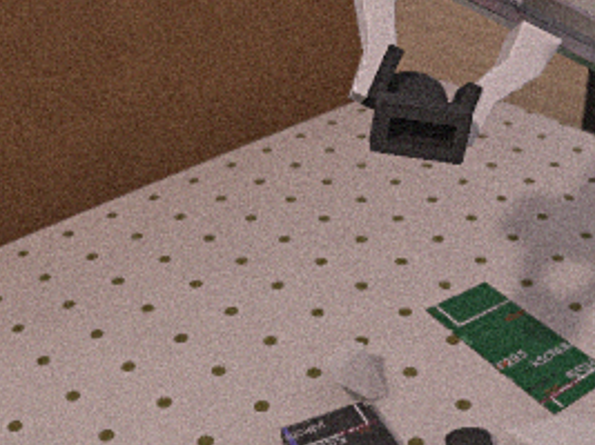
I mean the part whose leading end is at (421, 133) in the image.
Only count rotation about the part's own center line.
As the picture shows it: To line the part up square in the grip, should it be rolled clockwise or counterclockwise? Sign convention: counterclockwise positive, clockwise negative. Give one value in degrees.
-15
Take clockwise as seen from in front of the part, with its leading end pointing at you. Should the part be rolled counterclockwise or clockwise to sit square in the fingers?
clockwise
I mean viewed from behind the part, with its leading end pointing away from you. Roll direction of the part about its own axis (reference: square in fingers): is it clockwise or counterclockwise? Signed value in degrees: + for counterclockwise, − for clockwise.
-15
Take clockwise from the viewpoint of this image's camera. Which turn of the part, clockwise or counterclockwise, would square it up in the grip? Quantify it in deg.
clockwise, 15°
